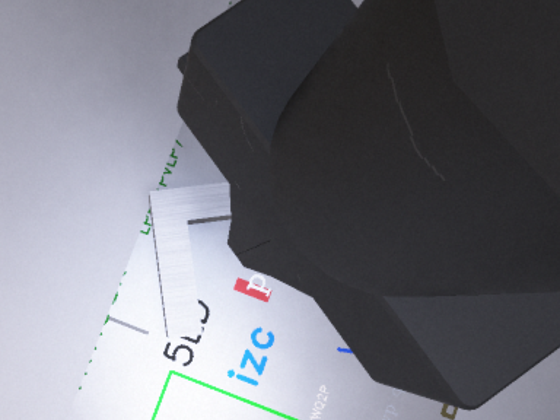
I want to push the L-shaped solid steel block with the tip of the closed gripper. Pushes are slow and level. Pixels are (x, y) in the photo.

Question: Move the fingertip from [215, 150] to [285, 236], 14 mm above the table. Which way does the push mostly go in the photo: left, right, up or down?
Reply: down

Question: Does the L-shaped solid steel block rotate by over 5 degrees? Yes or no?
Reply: Yes
